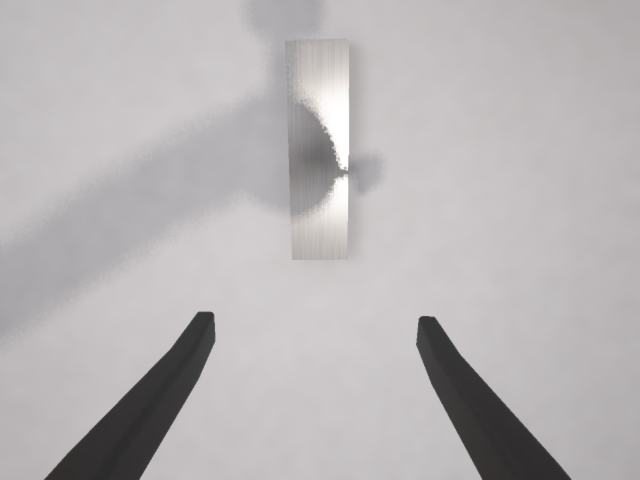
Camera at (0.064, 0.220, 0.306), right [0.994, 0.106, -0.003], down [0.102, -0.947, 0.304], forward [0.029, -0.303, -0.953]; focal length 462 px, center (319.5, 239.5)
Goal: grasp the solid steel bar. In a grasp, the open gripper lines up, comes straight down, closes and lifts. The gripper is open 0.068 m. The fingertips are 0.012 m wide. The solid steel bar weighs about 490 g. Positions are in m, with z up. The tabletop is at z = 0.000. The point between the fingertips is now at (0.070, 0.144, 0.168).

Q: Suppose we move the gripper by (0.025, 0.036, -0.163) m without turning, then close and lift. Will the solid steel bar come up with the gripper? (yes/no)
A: no
